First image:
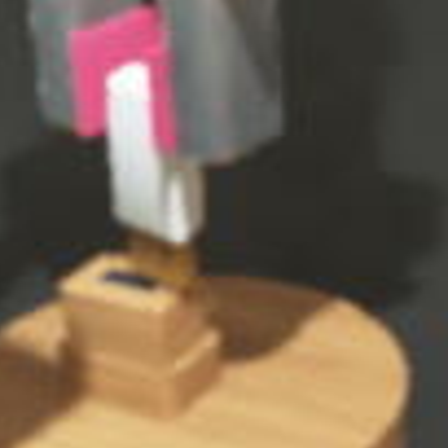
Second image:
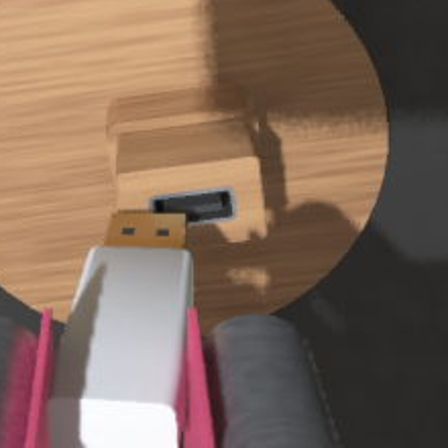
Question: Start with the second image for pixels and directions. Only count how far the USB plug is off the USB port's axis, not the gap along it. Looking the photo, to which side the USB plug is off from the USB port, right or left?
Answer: Left

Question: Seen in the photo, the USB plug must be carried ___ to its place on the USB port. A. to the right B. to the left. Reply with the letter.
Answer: A

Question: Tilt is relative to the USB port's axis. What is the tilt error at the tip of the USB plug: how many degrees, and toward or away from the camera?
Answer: 7° away from the camera

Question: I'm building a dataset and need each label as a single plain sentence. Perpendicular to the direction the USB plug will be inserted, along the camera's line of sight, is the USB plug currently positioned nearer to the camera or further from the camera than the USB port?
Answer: It is positioned further from the camera.

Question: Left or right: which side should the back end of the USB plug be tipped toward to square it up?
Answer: Right

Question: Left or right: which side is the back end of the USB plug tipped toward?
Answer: Left

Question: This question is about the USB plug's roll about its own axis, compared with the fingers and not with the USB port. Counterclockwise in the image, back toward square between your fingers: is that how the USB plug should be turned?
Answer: No

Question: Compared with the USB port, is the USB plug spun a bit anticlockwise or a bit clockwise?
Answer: clockwise
